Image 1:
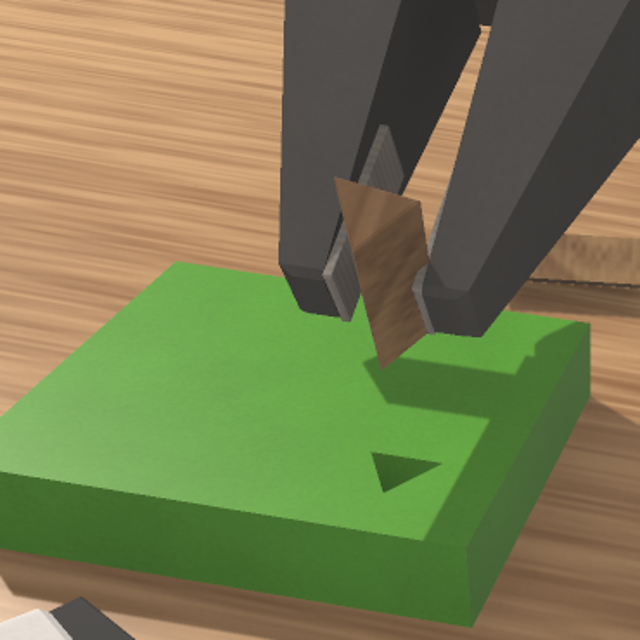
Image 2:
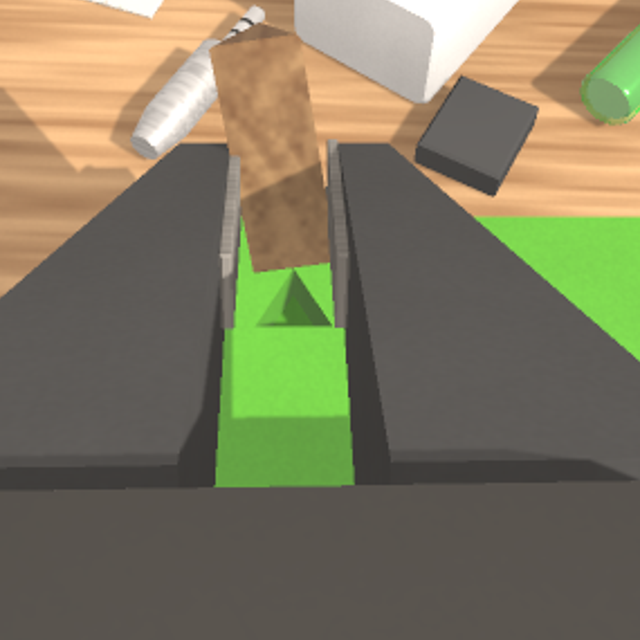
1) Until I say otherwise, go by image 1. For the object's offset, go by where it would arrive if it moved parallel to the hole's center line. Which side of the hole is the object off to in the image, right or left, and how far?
Right, 1.4 mm

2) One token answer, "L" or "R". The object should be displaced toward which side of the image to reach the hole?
L

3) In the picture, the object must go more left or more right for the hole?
More left

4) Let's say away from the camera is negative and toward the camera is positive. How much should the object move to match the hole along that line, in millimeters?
+3.7 mm

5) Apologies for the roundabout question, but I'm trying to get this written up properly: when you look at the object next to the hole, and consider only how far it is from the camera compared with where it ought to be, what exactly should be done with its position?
Move it closer to the camera

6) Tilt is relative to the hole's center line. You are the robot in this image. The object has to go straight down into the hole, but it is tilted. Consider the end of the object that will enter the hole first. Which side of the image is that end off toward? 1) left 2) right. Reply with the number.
2

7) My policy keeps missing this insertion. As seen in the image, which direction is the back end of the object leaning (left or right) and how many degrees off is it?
Left, 3 degrees

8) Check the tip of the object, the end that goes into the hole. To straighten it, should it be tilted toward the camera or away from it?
Toward the camera

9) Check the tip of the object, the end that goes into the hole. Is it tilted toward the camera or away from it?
Away from it
